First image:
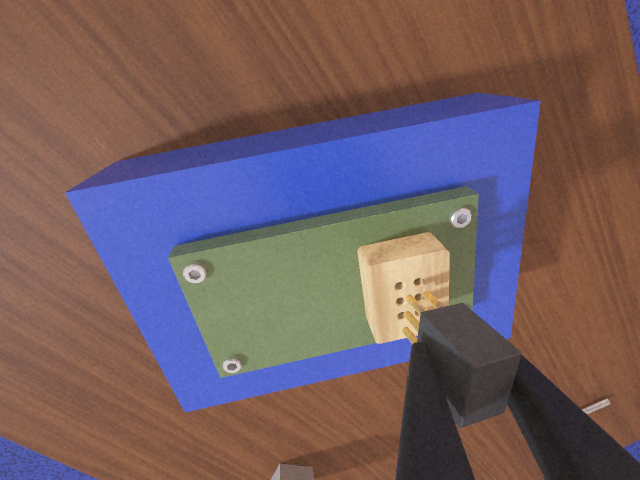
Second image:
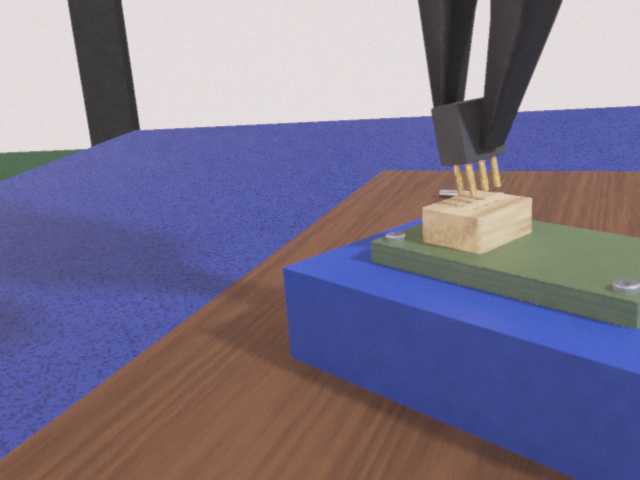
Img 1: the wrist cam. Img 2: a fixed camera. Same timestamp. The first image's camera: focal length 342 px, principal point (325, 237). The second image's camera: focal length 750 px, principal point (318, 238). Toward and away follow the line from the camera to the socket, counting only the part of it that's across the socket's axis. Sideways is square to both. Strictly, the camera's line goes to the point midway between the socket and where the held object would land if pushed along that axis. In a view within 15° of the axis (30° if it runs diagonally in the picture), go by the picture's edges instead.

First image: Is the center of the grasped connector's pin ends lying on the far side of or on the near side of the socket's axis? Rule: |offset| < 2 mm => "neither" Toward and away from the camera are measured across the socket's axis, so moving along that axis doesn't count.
neither
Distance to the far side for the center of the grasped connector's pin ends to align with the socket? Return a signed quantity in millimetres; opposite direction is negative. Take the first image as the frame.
-1.3
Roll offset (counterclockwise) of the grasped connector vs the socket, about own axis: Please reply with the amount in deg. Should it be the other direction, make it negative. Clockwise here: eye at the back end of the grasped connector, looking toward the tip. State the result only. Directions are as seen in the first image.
-9
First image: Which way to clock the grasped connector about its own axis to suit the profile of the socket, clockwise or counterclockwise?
counterclockwise
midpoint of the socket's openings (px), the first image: (410, 299)
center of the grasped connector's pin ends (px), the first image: (415, 312)
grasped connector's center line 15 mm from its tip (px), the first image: (452, 351)
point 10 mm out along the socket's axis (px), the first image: (424, 324)
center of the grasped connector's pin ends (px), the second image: (479, 190)
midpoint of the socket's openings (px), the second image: (477, 203)
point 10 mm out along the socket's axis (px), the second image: (476, 170)
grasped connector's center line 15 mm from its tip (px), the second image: (470, 141)
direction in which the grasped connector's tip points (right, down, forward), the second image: [0.21, 0.96, 0.16]
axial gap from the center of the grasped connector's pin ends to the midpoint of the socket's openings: 3.6 mm
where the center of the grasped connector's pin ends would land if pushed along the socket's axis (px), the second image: (479, 202)
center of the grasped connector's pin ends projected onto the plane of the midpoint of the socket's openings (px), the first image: (410, 303)
